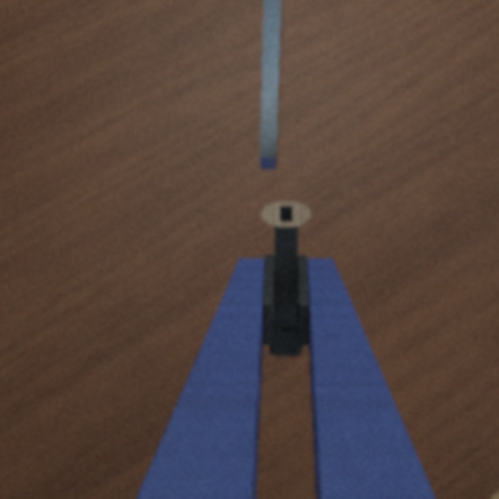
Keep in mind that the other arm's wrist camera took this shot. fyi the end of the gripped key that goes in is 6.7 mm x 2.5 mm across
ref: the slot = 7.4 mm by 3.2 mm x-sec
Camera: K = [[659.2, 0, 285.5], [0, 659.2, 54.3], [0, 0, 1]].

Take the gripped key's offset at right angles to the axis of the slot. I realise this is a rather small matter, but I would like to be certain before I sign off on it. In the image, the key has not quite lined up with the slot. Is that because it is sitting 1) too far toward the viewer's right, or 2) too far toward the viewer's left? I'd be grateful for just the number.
2
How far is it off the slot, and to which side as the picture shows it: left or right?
3 mm to the left
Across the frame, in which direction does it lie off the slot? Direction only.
left
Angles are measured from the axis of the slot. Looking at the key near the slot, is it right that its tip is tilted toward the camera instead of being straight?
Yes
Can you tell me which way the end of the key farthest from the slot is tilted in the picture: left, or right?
Right
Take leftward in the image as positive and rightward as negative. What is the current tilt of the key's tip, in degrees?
2°
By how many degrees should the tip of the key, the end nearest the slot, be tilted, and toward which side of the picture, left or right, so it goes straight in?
2° to the right
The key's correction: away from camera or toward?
Away from the camera.
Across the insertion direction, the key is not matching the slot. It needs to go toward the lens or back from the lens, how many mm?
Back from the lens, 54 mm.
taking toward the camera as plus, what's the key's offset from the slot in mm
+54 mm
